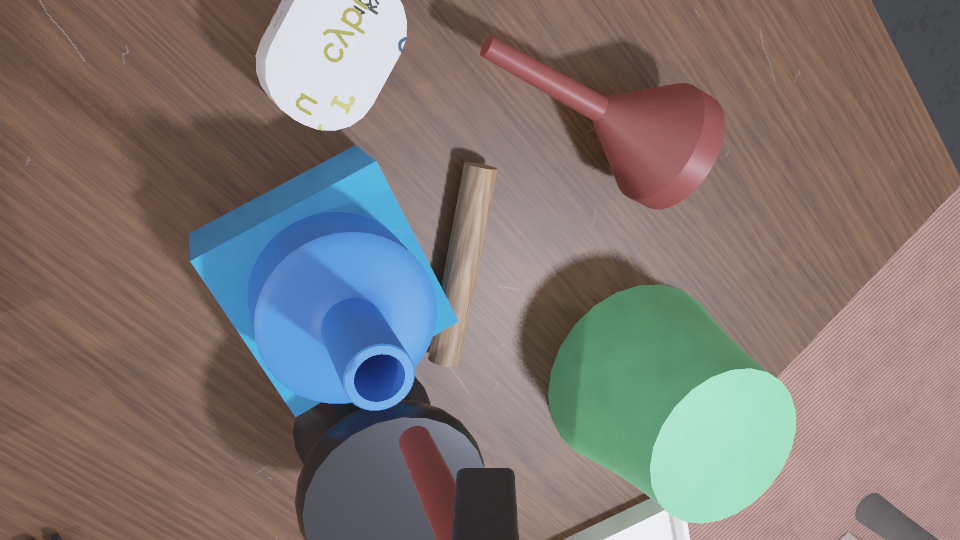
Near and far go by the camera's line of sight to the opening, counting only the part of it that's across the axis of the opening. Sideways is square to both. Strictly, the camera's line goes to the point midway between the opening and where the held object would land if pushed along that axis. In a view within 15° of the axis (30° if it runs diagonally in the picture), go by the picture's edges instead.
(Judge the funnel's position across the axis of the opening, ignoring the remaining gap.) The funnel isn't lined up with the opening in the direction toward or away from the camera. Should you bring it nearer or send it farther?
Nearer
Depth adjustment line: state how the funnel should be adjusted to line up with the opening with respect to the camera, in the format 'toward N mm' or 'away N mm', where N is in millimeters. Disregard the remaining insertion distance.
toward 5.4 mm
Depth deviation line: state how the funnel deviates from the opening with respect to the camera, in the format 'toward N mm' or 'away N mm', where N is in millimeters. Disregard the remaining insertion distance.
away 5.4 mm
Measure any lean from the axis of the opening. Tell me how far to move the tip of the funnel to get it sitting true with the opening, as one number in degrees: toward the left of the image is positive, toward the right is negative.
2°
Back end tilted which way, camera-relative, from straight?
Away from the camera.
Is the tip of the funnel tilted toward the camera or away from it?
toward
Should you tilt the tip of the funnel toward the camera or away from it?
away
